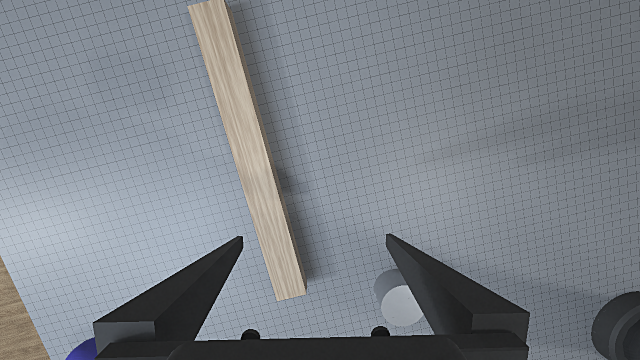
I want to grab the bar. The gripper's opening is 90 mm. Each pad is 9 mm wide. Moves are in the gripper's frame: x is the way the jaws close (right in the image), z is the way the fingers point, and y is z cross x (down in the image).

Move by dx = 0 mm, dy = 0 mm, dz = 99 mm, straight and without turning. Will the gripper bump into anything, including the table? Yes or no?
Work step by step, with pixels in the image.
Path of the gripper's tip: (315, 240) to (314, 202)
Height above the table: 97 mm to -3 mm
After 76 mm, a finger hits the bar at (266, 212).
Answer: Yes
